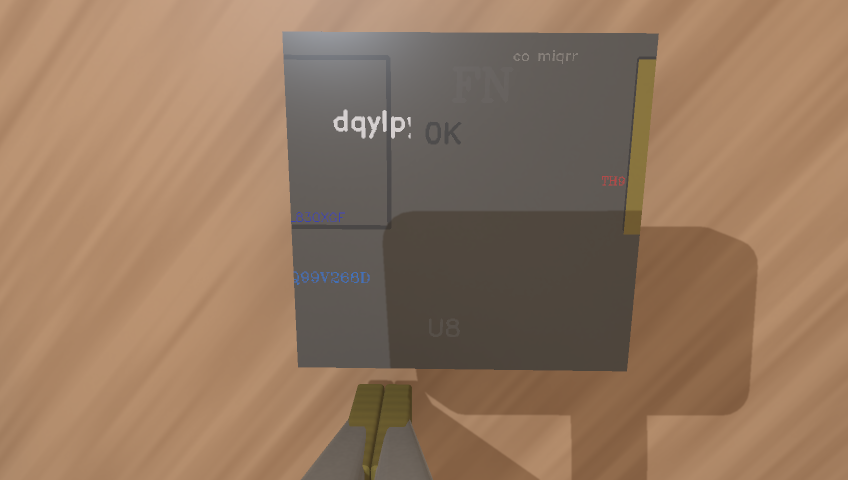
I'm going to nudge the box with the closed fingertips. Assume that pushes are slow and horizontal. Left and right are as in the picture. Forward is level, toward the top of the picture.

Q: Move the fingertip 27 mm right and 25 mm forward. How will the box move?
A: It slides, and turns counterclockwise by about 15° (seen from above).
